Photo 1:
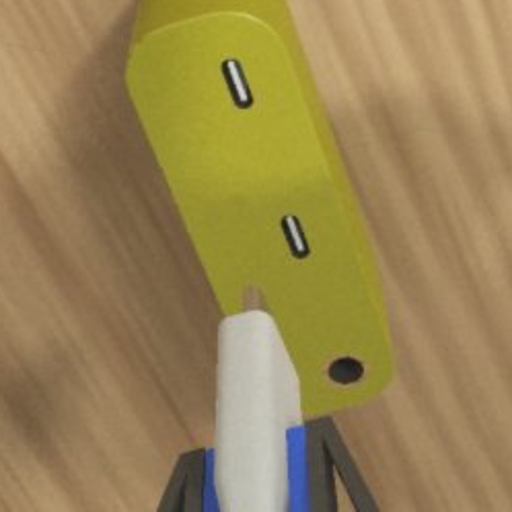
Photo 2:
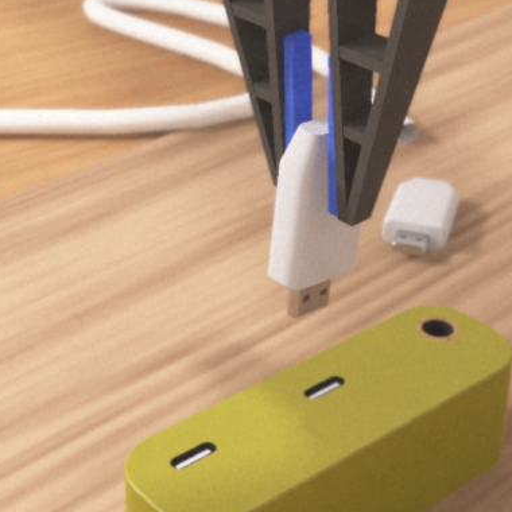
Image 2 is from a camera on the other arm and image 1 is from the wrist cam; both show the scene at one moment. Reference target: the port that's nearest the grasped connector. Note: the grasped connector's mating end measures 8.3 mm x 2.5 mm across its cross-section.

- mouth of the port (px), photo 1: (295, 237)
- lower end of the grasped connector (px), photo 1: (258, 305)
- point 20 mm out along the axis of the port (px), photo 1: (302, 339)
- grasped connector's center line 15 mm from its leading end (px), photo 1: (260, 409)
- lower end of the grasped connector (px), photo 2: (307, 309)
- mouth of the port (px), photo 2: (324, 387)
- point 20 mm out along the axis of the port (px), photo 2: (329, 288)
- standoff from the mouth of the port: 2.11 cm
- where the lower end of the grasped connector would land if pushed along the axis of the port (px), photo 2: (302, 416)
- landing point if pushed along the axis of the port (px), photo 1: (256, 200)
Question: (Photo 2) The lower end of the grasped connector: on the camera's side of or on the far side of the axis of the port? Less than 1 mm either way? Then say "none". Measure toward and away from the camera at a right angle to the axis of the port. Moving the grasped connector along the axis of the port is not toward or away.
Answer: camera's side
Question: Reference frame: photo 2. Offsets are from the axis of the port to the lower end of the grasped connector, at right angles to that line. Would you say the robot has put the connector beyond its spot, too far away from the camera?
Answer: No
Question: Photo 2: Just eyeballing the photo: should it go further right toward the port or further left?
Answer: It should go further right.
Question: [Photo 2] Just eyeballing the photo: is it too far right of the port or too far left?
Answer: It's too far left.
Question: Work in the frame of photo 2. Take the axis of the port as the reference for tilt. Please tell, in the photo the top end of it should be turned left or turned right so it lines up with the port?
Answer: left
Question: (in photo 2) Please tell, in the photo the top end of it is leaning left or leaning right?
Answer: right
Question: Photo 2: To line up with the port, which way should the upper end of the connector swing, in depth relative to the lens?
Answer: Toward the lens
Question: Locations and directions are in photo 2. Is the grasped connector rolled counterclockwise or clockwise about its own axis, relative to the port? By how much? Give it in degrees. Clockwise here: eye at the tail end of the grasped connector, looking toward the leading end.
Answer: 0°
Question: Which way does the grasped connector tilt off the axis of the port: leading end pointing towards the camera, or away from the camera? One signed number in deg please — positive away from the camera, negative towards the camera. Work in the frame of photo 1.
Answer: -4
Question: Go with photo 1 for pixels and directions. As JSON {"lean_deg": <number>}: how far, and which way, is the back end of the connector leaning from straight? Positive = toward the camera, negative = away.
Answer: {"lean_deg": -4}
